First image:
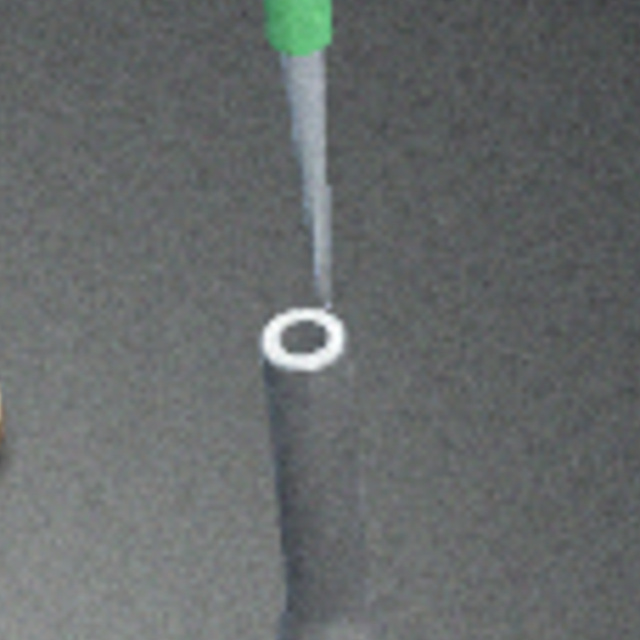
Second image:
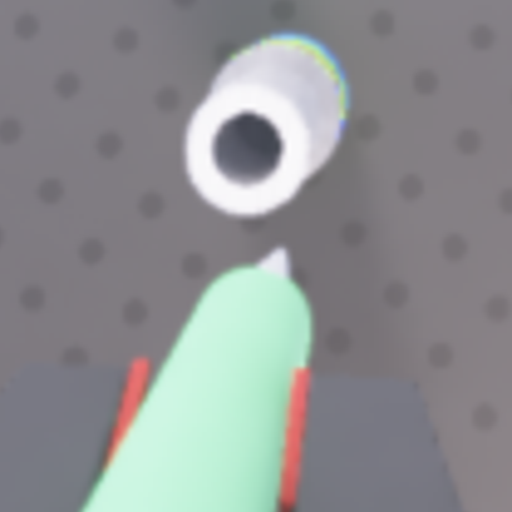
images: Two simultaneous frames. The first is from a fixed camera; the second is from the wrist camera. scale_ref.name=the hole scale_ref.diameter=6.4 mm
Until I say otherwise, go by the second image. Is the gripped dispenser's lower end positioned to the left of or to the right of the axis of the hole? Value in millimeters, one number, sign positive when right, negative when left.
3
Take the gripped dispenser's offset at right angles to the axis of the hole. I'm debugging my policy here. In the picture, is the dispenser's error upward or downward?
Downward
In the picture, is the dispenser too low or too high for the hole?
It's too low in the picture.
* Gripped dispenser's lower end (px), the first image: [325, 309]
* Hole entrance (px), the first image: [303, 337]
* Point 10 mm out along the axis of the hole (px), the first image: [297, 276]
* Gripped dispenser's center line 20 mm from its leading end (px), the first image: [314, 183]
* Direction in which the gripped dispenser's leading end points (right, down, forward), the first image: [-0.01, 0.76, 0.65]
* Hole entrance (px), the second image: [247, 148]
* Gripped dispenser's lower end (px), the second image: [279, 256]
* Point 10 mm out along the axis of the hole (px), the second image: [241, 157]
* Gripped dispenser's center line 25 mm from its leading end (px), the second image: [265, 295]
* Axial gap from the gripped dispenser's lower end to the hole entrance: 11 mm
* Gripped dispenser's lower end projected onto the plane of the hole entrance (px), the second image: [285, 242]
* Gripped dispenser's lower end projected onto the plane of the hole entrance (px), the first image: [331, 379]
